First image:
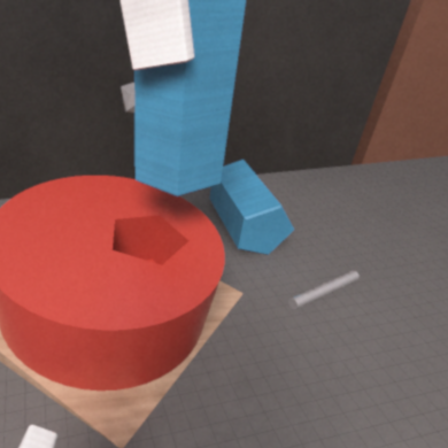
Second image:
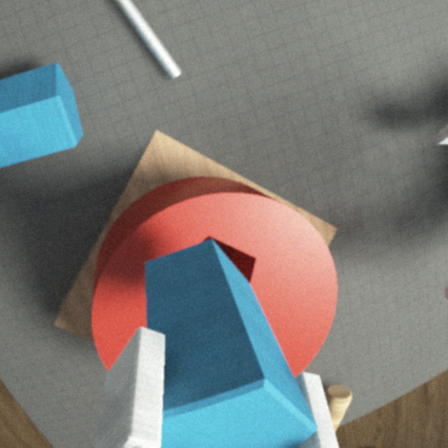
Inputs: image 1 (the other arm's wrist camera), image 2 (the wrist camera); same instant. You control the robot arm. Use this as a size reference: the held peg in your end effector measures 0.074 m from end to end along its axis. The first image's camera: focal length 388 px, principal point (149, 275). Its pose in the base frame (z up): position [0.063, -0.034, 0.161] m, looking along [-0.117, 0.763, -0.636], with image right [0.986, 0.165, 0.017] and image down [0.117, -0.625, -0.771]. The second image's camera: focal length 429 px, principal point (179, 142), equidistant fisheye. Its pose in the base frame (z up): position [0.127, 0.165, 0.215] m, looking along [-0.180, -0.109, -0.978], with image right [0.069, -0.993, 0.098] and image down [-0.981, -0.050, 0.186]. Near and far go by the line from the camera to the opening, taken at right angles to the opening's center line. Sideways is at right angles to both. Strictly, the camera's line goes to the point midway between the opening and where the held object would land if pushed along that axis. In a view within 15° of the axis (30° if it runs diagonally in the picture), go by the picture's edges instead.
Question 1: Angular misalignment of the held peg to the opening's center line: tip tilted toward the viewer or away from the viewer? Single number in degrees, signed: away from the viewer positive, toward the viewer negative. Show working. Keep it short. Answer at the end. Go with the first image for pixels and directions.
If it were straight, the held peg would be seen about 61° from end-on
It's seen about 66° from end-on
Its tail end leans 66 - 61 = 5° away from the viewer, so its tip points toward the viewer
Answer: -5
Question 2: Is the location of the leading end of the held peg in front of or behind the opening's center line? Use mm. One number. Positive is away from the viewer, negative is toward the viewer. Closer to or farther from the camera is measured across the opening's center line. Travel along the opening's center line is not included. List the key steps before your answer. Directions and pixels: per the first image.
The first image: tip at (177, 178), opening at (147, 237)
The second image: tip at (193, 287), opening at (213, 280)
Let g be the gap along the axis, d the offset away from the first image's camera, and s the offset to the right in the first image
s ≈ 9.5 mm
In the first image it looks 30.1 mm out along the axis: 0.79 g + 0.61 d - 0.02 s = 30.1
In the second image it looks -7.6 mm across the axis (right is positive): -0.86 d + 0.51 s = -7.6
Solving: g = 27.2 mm, d = 14.5 mm
Answer: 14.5
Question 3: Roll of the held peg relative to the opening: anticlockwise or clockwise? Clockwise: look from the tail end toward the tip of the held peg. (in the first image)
clockwise
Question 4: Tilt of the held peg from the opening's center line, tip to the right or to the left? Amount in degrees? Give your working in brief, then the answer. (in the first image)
Tip at (177, 178)
50 mm back along its center line: (185, 61)
If it were straight, that would be at (199, 65)
The difference has a component of 14.5 px to the left
At about 2.51 px/mm, that's 14.5 / 2.51 = 5.8 mm
Its tail end leans asin(5.8 / 50) = 7° that way, so its tip points to the right
Answer: right, 7 deg
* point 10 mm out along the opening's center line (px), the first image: (150, 220)
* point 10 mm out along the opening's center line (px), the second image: (219, 289)
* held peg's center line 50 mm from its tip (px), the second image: (214, 378)
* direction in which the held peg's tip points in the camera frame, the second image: [-0.08, -0.19, 0.98]
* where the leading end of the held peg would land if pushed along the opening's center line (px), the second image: (181, 262)
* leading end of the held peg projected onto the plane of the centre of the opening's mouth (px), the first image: (168, 223)
